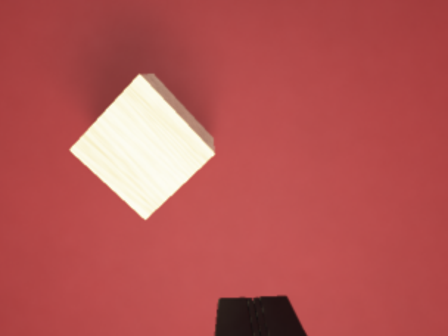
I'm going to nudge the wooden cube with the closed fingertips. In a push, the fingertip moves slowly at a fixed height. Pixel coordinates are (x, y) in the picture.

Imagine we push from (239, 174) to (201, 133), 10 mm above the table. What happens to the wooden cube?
It slides, and turns counterclockwise by about 30° (seen from above).
